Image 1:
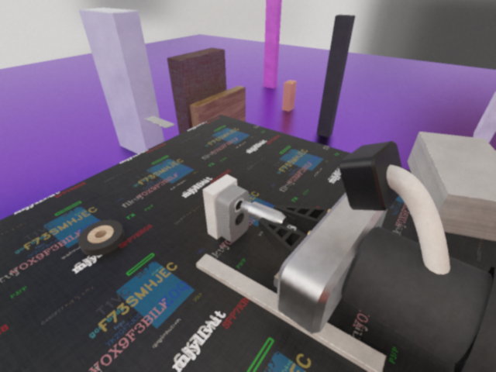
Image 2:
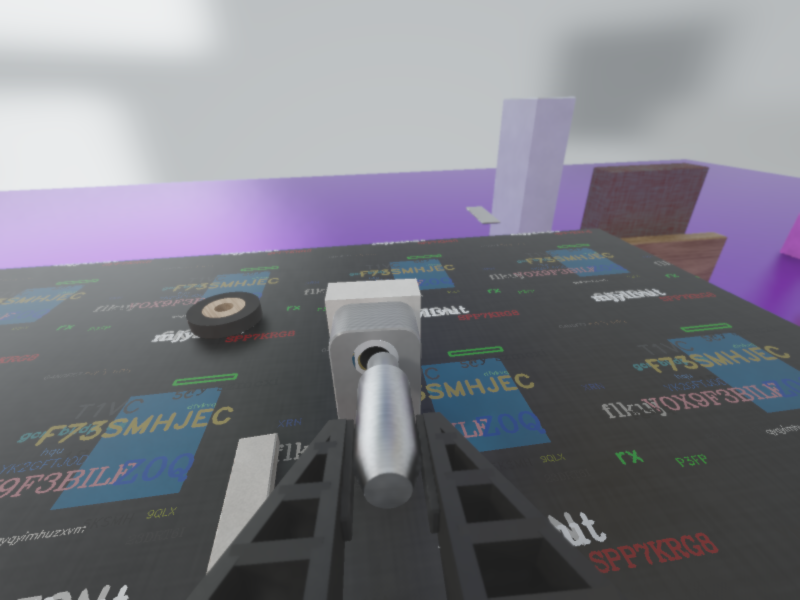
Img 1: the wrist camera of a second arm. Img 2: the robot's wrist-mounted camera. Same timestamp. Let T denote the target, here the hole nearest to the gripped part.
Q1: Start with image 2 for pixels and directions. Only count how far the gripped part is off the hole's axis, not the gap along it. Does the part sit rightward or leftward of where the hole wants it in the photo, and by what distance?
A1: Rightward, 2.6 mm
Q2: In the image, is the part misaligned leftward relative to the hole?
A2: No
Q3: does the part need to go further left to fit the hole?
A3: yes
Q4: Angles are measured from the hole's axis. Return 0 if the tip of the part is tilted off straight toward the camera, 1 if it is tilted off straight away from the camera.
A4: 1
